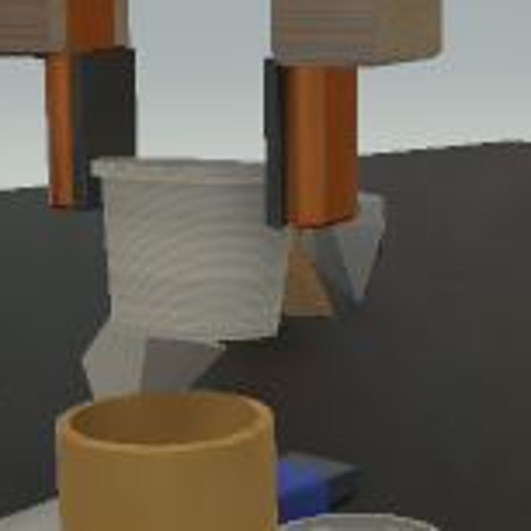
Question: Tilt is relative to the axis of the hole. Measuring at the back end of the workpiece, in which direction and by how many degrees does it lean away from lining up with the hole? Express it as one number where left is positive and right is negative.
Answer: -4°

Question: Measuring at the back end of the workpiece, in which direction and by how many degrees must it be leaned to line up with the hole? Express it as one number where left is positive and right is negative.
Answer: +4°

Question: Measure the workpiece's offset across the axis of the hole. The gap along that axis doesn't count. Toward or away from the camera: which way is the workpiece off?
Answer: Away from the camera

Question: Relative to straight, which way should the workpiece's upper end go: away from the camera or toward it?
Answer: Its upper end should go toward the camera.

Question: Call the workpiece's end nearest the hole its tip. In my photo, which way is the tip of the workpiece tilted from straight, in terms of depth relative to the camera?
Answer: Toward the camera

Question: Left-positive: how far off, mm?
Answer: -5.1 mm

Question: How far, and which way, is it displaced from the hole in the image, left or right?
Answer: 5.1 mm right

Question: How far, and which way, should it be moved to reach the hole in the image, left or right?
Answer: 5.1 mm left
